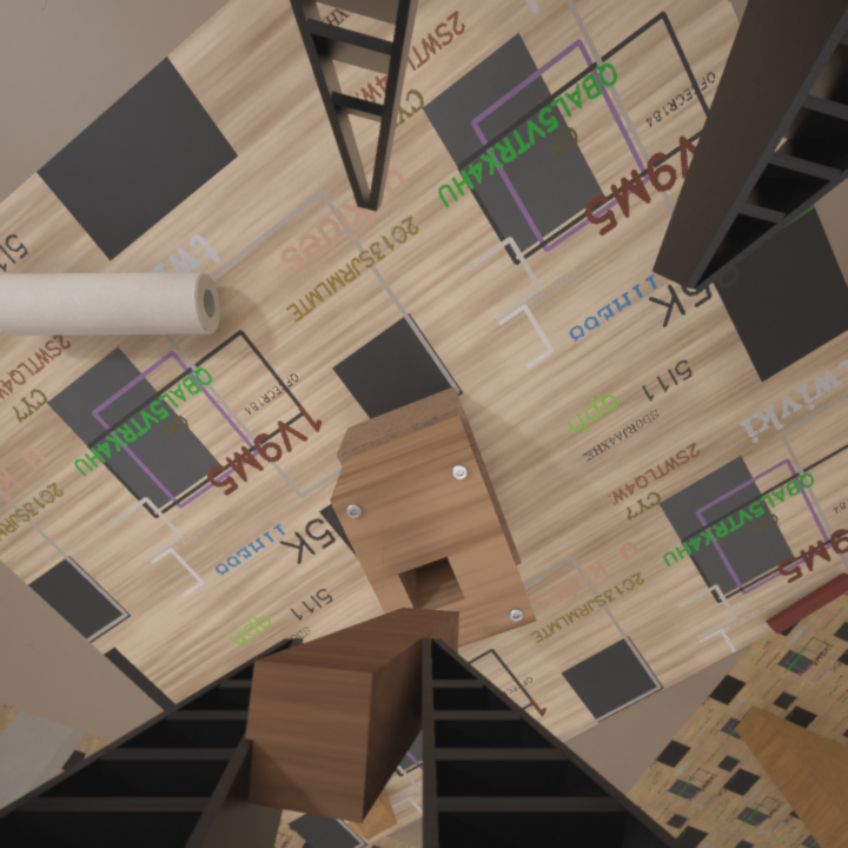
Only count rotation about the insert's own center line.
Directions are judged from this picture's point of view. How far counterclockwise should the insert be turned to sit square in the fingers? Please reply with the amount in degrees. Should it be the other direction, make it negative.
+3

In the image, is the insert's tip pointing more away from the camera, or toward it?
Away

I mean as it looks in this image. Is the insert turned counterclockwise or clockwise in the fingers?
Clockwise
